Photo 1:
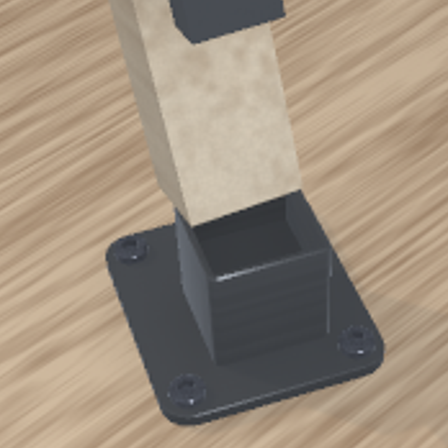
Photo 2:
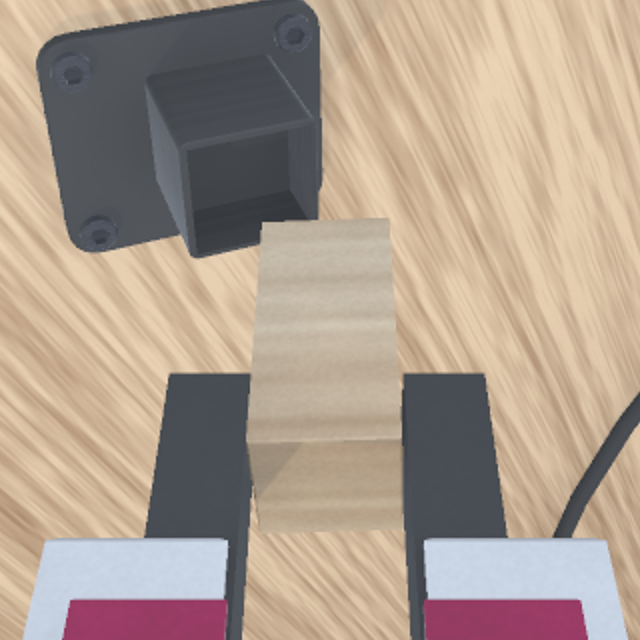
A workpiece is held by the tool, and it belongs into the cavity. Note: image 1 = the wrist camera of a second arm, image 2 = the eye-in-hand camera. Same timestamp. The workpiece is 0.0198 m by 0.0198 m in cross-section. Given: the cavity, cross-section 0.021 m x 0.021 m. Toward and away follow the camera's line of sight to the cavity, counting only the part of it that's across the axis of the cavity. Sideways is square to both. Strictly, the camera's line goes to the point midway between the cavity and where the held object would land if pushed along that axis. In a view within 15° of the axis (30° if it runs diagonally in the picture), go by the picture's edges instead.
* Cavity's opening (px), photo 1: [250, 221]
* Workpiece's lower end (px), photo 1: [228, 188]
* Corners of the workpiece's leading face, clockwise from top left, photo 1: [158, 187], [263, 152], [303, 189], [191, 227]
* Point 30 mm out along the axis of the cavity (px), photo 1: [244, 92]
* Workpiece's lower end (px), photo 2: [328, 266]
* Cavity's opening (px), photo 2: [252, 191]
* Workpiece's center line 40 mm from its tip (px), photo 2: [327, 466]
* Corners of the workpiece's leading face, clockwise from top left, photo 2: [262, 221], [389, 216], [391, 308], [272, 312]
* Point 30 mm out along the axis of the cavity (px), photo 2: [313, 298]
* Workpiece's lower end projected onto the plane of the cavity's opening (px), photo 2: [295, 210]
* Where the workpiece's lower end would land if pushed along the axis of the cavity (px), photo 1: [233, 256]
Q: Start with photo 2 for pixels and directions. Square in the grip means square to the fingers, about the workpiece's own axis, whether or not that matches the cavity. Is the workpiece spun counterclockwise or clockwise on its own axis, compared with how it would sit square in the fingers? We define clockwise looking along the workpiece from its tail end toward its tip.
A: Counterclockwise
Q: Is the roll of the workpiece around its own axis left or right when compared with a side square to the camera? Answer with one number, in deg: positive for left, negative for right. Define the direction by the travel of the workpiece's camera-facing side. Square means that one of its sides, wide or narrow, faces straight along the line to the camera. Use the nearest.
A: +3
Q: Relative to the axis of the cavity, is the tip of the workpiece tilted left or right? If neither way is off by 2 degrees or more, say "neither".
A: Right
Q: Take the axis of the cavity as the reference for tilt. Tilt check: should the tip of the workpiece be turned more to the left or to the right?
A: left
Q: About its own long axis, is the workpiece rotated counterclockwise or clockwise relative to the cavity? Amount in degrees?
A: Counterclockwise, 3 degrees
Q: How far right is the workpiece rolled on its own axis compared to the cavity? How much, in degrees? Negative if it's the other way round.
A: -3
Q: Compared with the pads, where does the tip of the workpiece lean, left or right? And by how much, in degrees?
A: 0 degrees
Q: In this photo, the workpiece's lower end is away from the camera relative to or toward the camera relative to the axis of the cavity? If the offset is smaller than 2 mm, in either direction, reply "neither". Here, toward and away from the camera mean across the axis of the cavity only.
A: Away
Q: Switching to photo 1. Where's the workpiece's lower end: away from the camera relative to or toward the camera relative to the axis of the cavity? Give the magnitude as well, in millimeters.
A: Toward, 8.6 mm
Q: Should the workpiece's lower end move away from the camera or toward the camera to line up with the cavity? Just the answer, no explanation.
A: Away
